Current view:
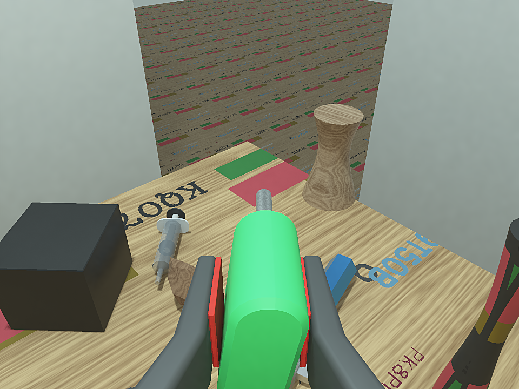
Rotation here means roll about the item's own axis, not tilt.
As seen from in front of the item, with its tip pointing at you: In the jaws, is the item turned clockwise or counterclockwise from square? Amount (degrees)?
Counterclockwise, 9 degrees
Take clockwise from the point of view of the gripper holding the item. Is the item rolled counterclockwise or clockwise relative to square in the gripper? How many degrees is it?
Clockwise, 9 degrees
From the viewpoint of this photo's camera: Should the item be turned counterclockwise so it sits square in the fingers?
Yes
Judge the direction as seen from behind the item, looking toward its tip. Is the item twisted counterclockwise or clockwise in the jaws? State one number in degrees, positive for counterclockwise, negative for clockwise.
-9
